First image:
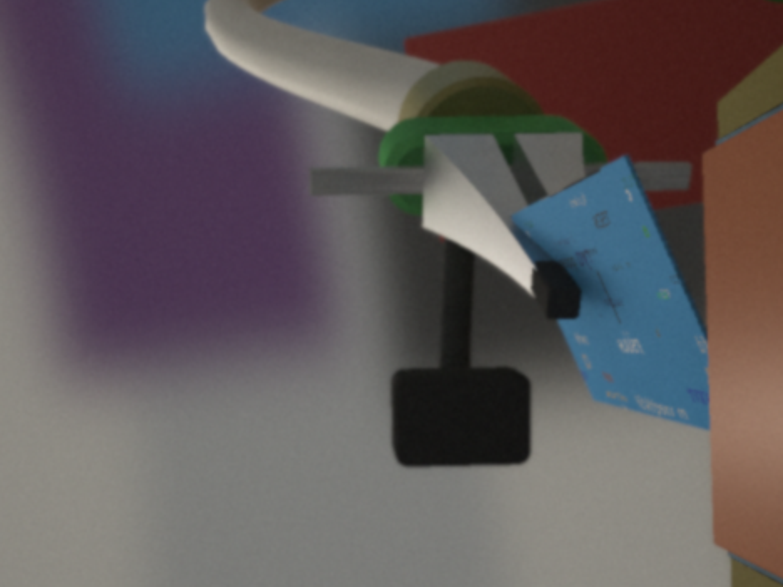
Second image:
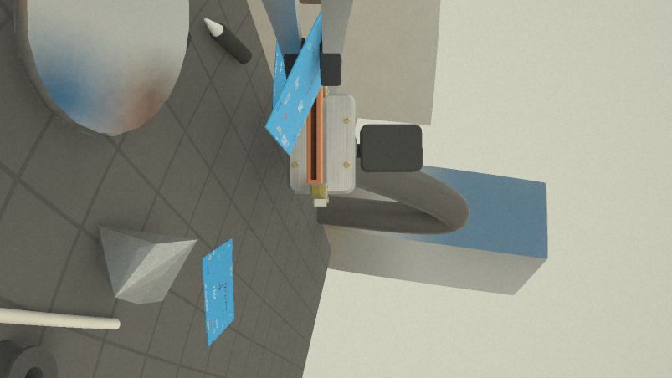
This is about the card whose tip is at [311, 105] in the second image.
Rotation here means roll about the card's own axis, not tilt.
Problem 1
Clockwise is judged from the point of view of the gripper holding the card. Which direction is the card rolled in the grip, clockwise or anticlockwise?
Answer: clockwise
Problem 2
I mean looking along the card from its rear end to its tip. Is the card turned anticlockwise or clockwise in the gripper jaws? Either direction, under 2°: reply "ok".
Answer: clockwise
